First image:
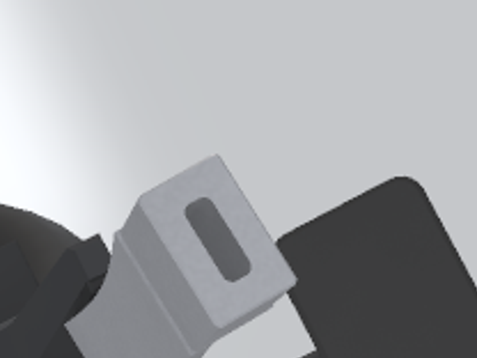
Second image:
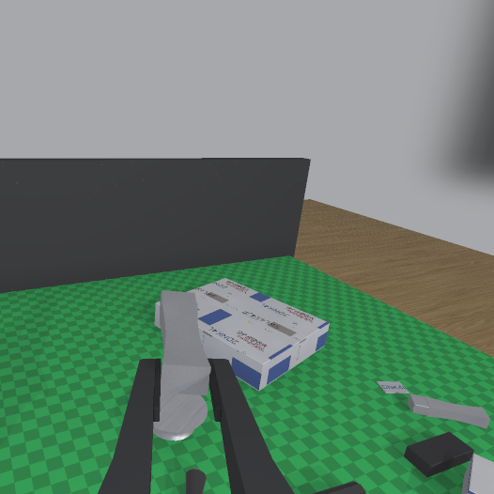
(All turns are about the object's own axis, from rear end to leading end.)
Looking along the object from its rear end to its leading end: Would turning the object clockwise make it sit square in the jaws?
no
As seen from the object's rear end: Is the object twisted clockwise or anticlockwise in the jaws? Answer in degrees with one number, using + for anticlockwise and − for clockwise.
-5
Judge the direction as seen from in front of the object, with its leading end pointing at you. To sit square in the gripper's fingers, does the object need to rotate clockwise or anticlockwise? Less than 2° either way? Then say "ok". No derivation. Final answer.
clockwise
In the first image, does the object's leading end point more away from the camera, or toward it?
toward
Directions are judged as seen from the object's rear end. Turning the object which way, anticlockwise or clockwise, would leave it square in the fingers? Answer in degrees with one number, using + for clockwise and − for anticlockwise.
-5
